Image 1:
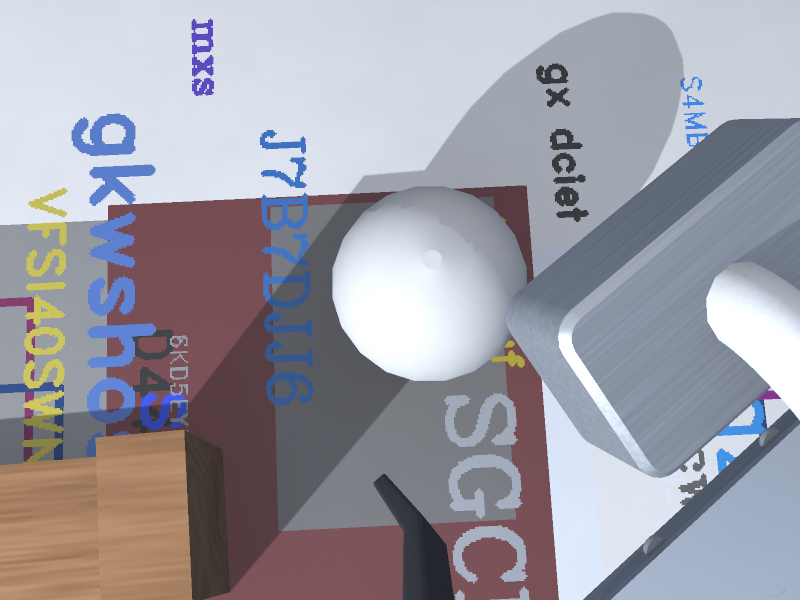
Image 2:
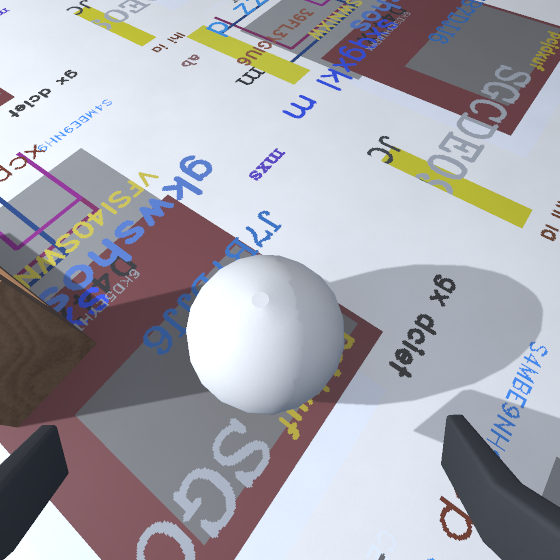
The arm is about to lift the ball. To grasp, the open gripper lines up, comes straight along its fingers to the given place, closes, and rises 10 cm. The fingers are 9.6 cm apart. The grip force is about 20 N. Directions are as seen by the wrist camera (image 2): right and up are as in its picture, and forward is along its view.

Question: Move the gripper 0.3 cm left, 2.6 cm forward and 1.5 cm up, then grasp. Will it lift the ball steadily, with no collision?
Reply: No

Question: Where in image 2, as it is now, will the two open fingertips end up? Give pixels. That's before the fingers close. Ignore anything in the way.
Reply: [99, 367] and [397, 359]

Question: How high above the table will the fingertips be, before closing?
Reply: 4.9 cm
